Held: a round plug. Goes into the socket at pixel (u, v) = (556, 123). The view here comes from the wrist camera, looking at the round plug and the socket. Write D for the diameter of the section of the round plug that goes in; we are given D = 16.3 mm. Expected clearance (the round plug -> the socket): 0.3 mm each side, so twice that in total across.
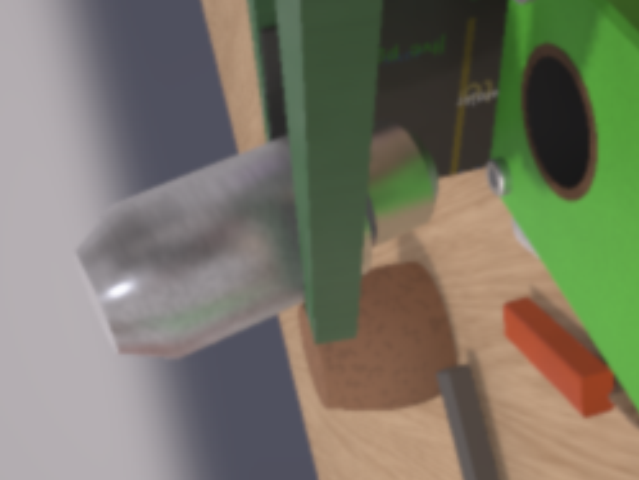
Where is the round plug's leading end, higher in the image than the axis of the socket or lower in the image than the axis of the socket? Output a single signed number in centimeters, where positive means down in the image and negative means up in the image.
0.14
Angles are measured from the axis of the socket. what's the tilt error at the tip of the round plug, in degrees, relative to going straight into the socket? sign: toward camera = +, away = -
-8°
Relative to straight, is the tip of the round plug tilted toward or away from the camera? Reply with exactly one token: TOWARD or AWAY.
AWAY
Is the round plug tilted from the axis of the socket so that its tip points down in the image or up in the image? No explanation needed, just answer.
up
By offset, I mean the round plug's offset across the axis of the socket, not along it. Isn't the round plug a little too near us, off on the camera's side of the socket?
No
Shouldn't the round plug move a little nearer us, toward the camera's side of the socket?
Yes
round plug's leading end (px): (416, 166)
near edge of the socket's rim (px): (588, 115)
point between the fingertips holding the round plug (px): (309, 252)
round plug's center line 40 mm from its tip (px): (161, 275)
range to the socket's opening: 12.3 cm
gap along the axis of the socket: 1.30 cm
